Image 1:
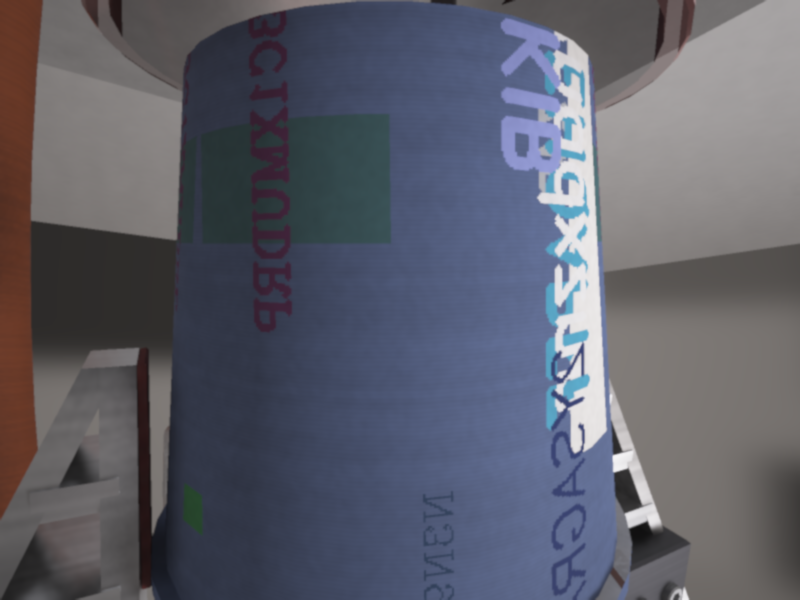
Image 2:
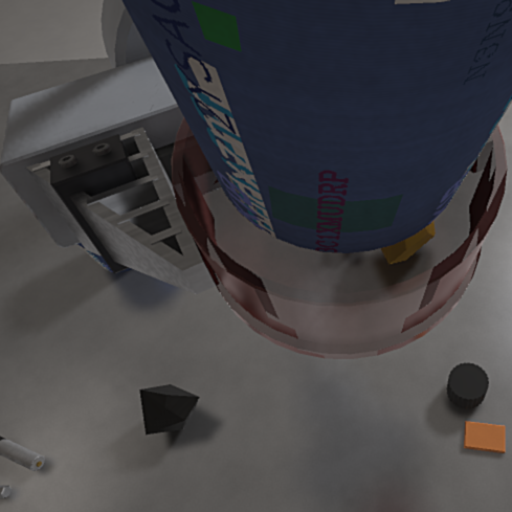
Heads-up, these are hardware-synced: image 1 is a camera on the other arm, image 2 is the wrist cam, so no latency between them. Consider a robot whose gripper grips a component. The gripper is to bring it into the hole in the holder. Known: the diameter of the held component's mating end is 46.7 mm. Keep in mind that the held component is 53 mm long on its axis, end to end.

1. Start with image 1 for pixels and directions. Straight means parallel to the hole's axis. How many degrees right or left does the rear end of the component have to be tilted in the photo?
2.7° left.

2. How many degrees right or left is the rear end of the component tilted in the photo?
2.7° right.

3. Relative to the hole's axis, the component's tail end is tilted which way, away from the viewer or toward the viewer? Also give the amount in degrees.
1.4° away

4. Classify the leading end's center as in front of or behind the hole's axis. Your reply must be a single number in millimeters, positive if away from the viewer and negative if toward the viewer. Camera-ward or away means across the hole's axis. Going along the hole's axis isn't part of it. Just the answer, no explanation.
0.0

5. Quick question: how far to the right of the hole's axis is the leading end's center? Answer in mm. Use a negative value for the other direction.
0.0
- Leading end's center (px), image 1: (390, 98)
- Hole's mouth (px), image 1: (391, 77)
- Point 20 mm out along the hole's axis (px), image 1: (384, 239)
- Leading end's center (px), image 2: (340, 141)
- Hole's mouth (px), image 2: (340, 150)
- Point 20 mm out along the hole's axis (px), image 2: (336, 59)
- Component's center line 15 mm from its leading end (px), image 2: (342, 74)
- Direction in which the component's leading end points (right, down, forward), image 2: [-0.07, 0.36, 0.93]
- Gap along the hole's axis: 2.4 mm
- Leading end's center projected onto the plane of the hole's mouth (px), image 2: (340, 150)
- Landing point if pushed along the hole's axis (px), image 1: (391, 78)
